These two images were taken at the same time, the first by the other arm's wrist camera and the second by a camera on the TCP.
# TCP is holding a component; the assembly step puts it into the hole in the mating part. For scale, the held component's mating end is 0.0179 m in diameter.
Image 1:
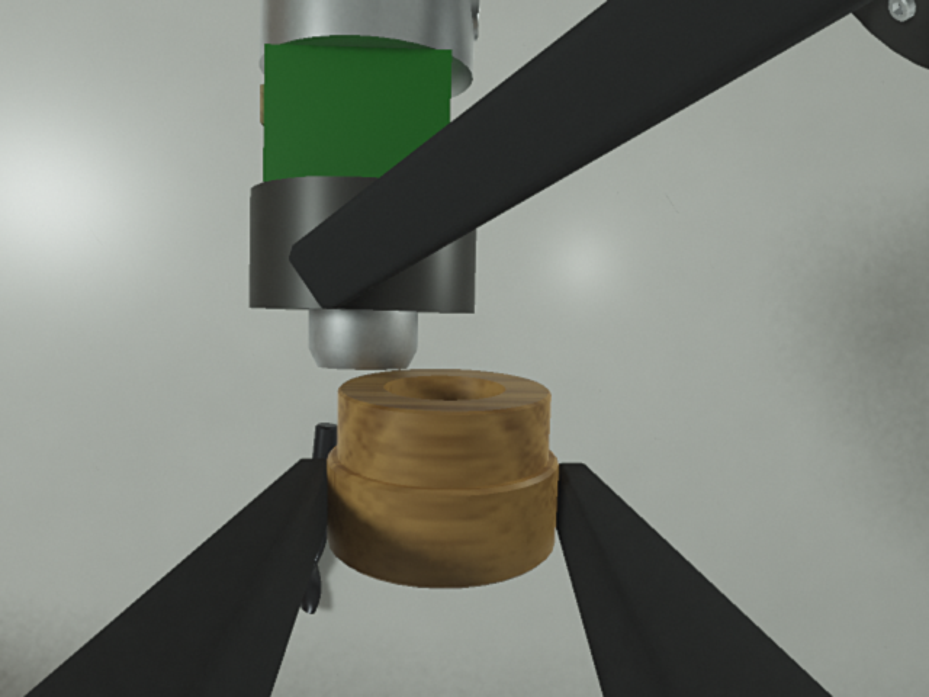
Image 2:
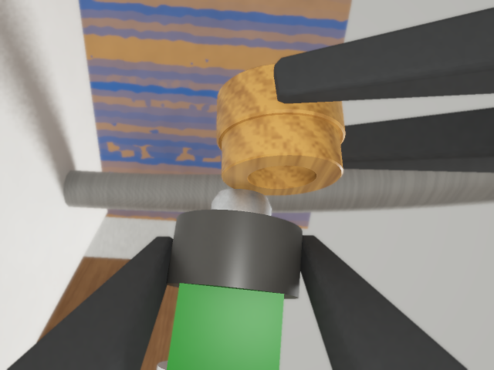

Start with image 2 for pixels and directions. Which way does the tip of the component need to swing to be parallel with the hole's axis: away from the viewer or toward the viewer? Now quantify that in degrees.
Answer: 0°
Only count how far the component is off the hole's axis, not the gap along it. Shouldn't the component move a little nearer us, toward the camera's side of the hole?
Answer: Yes
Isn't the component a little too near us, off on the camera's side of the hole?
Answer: No
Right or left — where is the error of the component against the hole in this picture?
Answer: Left
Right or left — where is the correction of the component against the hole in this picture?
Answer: Right
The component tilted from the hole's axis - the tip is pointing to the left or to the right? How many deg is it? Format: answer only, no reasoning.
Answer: 6° right
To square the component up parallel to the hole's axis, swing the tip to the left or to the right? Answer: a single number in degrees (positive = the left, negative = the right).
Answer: 6
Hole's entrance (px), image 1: (445, 387)
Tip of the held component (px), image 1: (363, 366)
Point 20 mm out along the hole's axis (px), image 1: (447, 254)
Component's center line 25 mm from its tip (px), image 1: (365, 214)
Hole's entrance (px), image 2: (281, 178)
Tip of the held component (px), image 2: (242, 196)
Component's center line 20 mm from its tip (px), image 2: (235, 263)
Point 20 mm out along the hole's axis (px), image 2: (285, 253)
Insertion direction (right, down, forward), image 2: [-0.01, -0.95, 0.32]
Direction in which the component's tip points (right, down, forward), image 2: [0.10, -0.94, 0.32]
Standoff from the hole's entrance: 1.0 mm
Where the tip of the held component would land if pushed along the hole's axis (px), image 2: (242, 193)
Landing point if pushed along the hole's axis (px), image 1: (363, 372)
